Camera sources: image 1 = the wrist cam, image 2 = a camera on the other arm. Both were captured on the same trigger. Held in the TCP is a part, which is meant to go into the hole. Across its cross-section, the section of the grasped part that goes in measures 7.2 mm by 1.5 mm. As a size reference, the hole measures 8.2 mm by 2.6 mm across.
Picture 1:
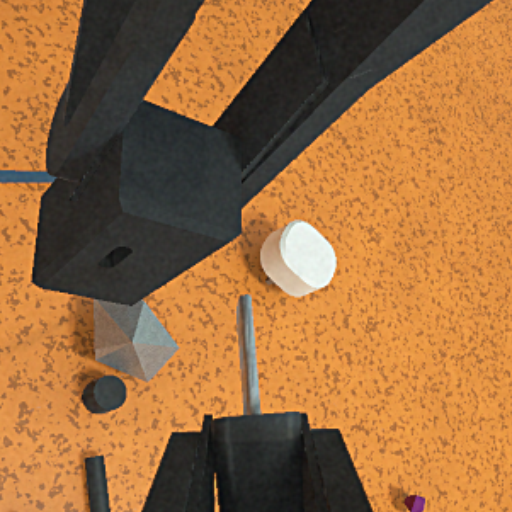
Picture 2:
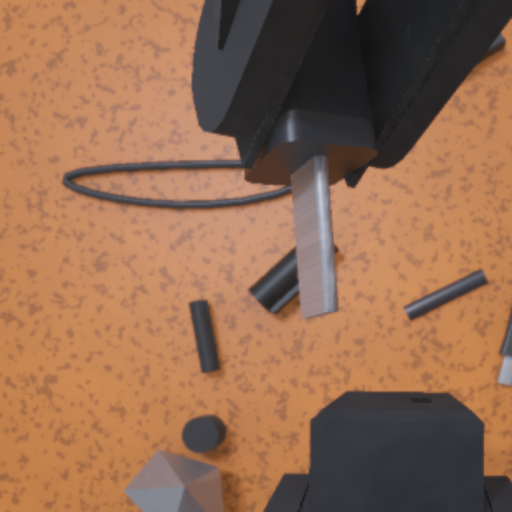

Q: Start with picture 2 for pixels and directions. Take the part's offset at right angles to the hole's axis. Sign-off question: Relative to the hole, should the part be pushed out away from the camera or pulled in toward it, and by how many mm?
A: Out away from the camera, 15.8 mm

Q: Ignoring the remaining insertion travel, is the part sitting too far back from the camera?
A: No.

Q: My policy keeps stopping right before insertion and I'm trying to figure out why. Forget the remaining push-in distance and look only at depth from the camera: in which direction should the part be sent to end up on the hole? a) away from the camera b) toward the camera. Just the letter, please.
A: a

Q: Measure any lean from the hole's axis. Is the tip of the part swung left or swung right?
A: It's swung right.

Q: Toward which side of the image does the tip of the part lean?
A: Right

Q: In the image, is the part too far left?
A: Yes
